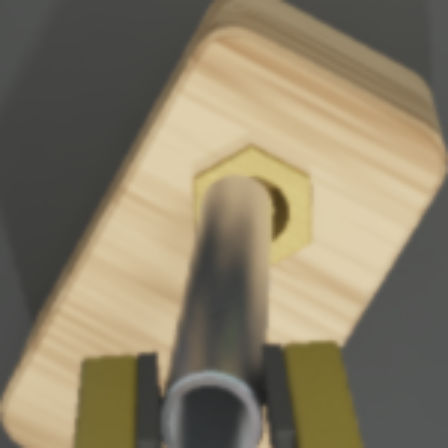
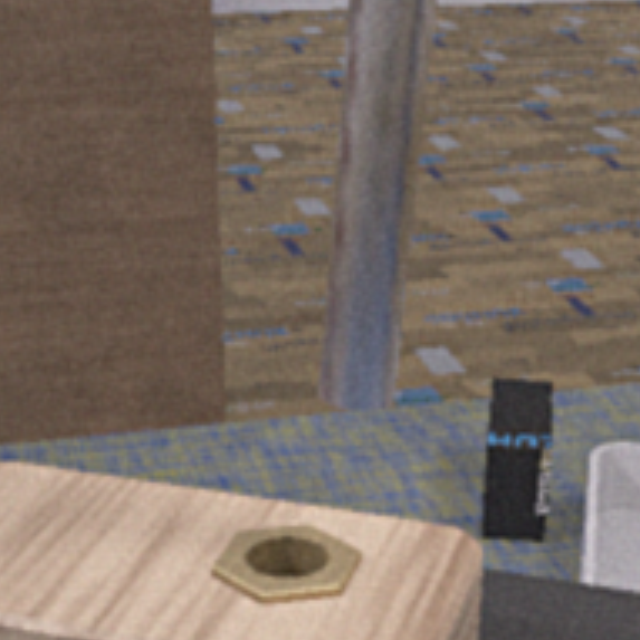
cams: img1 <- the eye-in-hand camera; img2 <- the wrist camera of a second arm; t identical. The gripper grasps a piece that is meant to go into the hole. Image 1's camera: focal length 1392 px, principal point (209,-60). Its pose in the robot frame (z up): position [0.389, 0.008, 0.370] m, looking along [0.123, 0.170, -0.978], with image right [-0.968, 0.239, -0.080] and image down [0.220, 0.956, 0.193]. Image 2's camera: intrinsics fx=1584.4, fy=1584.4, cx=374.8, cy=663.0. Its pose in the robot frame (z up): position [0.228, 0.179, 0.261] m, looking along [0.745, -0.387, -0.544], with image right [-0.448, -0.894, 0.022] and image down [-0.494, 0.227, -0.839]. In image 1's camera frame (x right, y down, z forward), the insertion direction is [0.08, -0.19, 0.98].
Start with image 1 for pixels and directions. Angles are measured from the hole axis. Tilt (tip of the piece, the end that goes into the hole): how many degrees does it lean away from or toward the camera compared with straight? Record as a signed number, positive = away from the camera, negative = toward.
4.0°
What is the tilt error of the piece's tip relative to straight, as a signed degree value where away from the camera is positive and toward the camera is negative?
+4.0°
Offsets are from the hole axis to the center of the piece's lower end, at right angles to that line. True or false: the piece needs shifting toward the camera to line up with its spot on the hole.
False
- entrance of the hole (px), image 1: (252,212)
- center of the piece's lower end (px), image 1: (236,209)
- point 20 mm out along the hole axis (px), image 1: (246,260)
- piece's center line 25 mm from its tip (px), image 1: (229,268)
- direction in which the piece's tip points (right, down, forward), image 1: [0.06, -0.13, 0.99]
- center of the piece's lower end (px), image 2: (356,395)
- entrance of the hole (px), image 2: (287,557)
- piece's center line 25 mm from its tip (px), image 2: (371,225)
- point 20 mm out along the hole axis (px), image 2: (286,436)
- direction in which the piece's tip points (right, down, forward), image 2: [-0.09, 0.83, 0.55]
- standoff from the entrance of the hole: 25.1 mm
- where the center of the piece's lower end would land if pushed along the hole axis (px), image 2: (353,547)
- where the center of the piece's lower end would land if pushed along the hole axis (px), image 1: (245,153)
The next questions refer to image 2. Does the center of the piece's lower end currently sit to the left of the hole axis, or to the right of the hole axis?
right
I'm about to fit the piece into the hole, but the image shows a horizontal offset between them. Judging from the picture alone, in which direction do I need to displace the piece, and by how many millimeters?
Left, 10.1 mm.
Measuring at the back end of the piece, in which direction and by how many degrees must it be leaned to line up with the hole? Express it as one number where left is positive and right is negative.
+4.0°
